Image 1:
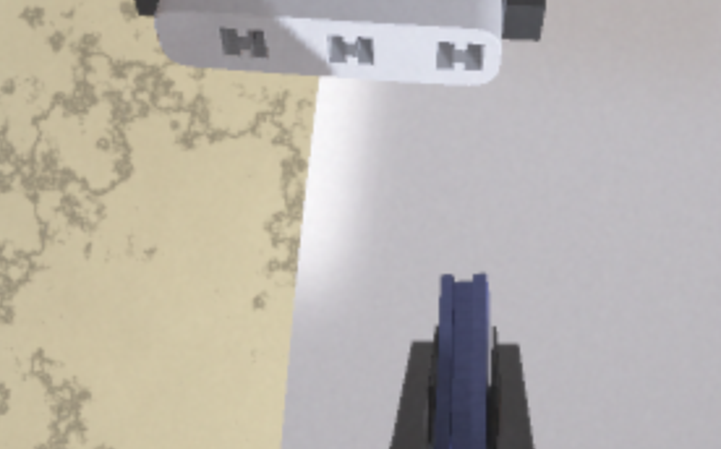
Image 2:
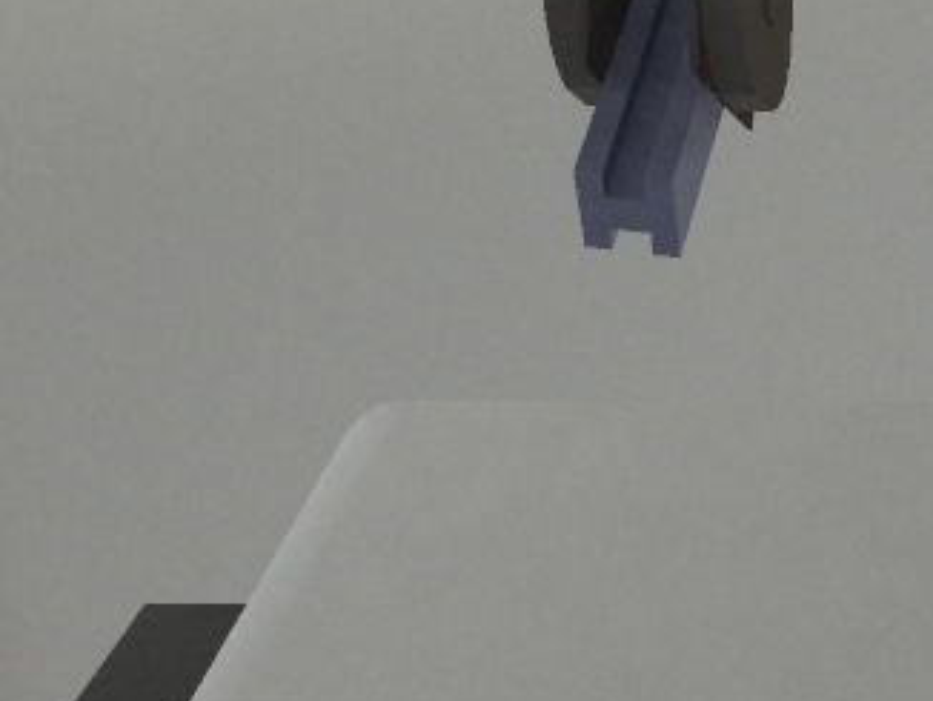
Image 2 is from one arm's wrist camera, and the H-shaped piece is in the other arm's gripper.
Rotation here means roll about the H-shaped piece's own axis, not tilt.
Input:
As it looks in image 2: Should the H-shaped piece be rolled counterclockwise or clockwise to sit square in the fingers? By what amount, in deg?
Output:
Counterclockwise, 6.7 deg
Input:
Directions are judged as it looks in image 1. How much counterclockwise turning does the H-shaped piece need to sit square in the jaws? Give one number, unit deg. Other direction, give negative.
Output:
-6.7
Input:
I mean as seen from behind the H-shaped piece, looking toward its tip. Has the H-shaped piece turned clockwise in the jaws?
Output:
No
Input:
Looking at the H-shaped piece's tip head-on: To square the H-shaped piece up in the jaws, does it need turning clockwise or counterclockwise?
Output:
Counterclockwise
